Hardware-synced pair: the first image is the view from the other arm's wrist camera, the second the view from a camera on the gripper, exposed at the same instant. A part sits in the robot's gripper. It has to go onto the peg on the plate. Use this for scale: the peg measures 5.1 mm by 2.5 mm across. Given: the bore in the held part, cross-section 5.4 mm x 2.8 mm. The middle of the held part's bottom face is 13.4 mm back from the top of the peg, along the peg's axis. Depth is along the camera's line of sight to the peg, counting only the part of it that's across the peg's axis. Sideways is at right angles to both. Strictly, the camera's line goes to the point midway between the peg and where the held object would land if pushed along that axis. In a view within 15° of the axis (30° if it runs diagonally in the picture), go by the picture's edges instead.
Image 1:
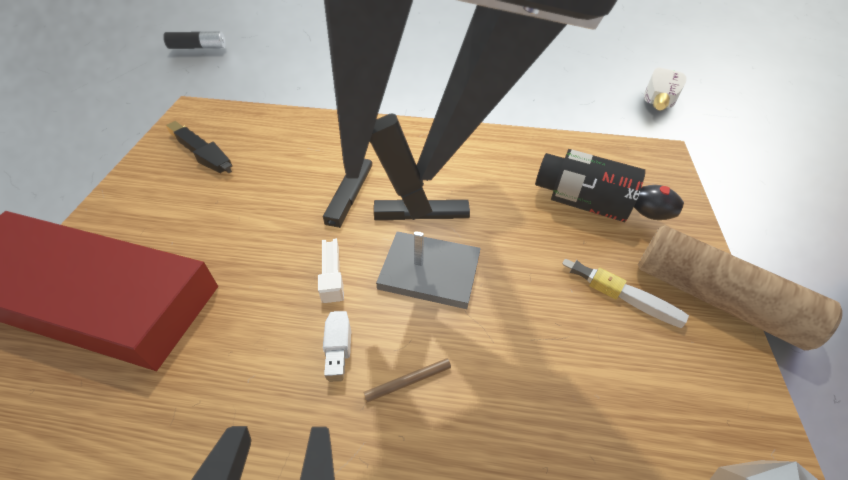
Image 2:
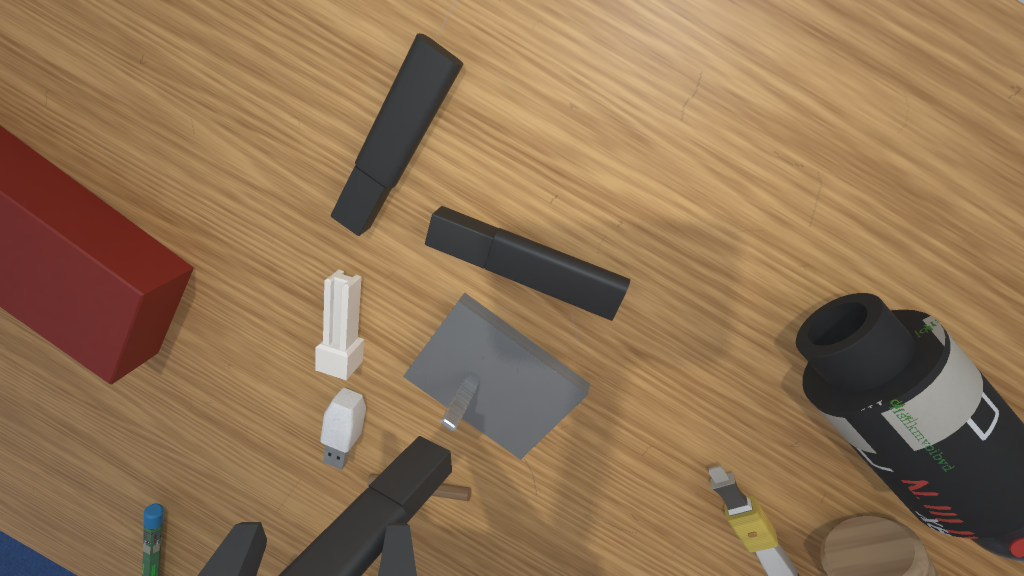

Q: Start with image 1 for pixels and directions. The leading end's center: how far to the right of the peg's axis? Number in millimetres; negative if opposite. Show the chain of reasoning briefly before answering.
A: Leading end at (420, 210), peg at (418, 233)
Gap along the axis ≈ 13.4 mm
Pushed straight on, it lands at (420, 229)
Its miss has a component of 1.6 px right
Scale that way ≈ 2.0 px/mm
Offset = 1.6 / 2.0 = 0.8 mm
Final answer: 0.8
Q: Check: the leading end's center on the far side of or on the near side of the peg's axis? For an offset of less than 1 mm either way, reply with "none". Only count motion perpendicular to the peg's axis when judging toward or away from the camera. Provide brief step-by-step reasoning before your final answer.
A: Image 1: leading end at (420, 210), peg at (418, 233)
Image 2: leading end at (435, 453), peg at (447, 426)
Let g be the gap along the axis, d the offset away from image 1's camera, and s the offset to the right in image 1
s ≈ 0.8 mm
In image 1 it looks 11.2 mm out along the axis: 0.67 g + 0.75 d = 11.2
In image 2 it looks 7.3 mm out along the axis: 0.71 g - 0.7 d - 0.06 s = 7.3
Solving: g = 13.3 mm, d = 3.0 mm
Final answer: Far side
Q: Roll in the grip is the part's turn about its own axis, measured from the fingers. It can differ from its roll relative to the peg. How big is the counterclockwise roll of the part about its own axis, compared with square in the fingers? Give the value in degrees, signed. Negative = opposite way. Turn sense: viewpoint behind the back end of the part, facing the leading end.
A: 3
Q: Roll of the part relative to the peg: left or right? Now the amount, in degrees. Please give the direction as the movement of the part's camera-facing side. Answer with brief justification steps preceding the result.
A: Across its leading end, its midline runs from (410, 214) to (430, 206)
Matched to the peg, that would run from (410, 209) to (430, 210)
So it's rolled about 32° right
Final answer: 32° right
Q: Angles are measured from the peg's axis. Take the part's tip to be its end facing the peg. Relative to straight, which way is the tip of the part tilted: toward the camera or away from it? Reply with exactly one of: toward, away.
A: away
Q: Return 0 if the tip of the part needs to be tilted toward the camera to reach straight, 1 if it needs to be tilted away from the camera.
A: 0
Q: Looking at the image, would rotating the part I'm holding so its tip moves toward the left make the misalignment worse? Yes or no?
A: No
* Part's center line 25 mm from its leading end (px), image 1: (405, 178)
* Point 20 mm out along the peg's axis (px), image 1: (418, 204)
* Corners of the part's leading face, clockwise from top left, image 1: (408, 208), (427, 200), (433, 212), (412, 220)
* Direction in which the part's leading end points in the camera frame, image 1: [0.25, 0.50, 0.83]
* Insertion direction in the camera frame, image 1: [-0.01, 0.66, 0.75]
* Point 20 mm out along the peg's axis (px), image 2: (420, 478)
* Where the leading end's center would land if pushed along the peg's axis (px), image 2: (453, 419)
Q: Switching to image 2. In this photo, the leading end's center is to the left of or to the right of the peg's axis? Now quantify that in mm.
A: 0.6 mm right
